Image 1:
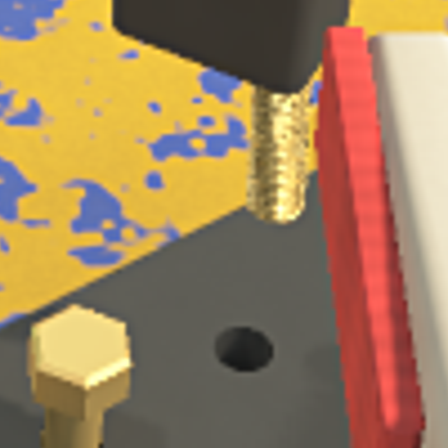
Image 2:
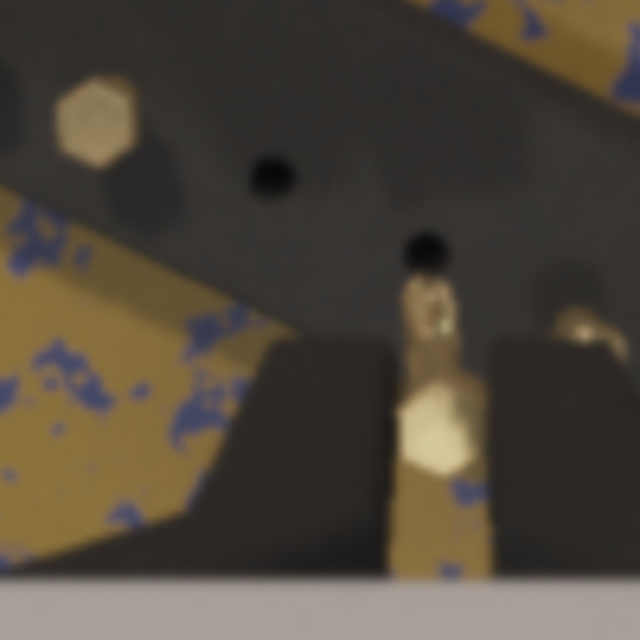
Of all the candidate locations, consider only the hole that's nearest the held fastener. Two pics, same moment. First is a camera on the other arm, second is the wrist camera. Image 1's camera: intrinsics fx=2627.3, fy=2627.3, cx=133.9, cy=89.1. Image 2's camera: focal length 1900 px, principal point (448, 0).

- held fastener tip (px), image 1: (275, 202)
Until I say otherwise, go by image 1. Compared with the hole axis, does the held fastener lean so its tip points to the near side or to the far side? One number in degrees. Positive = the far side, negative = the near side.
1.8
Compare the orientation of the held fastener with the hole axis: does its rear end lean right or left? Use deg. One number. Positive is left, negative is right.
4.3
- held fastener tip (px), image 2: (427, 300)
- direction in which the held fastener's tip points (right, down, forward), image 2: [-0.05, -0.20, 0.98]
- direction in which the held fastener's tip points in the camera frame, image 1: [0.00, 0.72, 0.69]
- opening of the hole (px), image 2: (426, 255)
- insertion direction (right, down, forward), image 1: [-0.08, 0.73, 0.68]
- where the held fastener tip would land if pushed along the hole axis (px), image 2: (429, 248)
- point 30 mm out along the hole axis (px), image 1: (295, 33)
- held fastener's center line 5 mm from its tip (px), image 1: (278, 149)
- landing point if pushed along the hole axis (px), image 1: (249, 354)
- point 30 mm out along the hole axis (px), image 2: (421, 367)
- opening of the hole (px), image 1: (243, 349)
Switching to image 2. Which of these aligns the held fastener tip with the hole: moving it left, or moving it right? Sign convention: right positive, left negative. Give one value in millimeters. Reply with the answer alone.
0
